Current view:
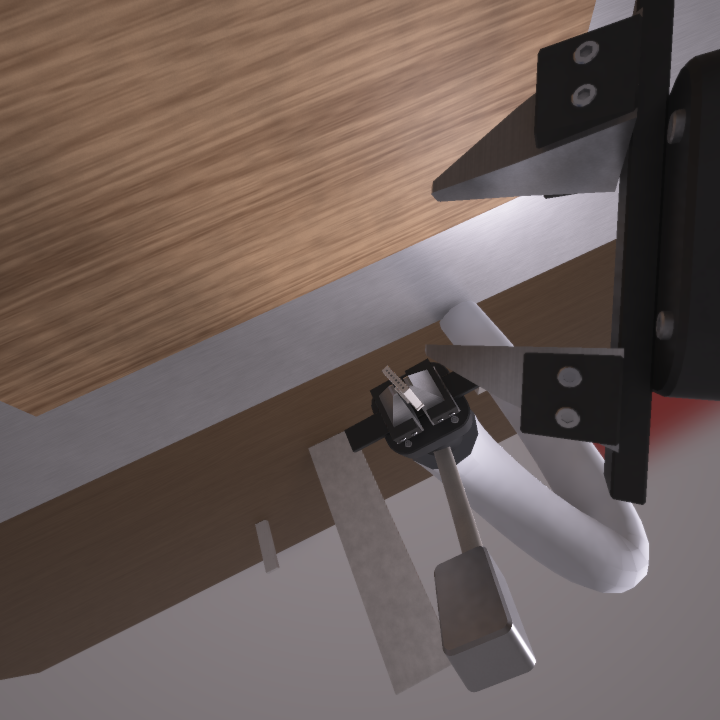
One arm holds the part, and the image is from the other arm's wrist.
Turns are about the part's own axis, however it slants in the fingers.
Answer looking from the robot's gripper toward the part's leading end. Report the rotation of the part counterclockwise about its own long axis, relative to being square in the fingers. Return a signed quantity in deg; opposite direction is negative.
-15
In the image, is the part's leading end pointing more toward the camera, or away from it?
toward
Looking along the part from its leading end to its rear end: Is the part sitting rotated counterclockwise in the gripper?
yes
